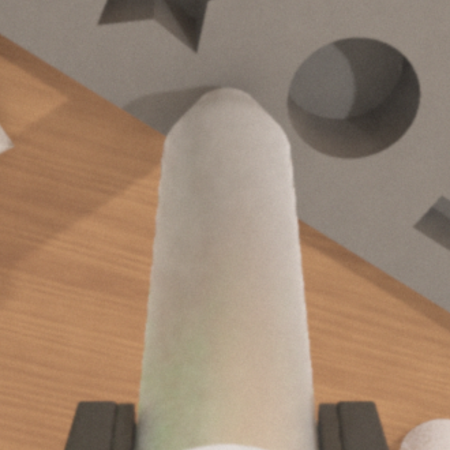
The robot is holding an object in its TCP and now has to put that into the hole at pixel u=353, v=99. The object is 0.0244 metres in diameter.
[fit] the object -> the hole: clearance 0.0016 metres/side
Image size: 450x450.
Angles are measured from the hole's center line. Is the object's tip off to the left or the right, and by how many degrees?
The right, 3°

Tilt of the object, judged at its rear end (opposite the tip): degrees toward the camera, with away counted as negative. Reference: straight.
-5°

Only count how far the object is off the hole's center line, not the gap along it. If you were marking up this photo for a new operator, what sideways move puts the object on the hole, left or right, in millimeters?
Right, 26.0 mm

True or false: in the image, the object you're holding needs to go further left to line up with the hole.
False

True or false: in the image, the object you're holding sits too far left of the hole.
True
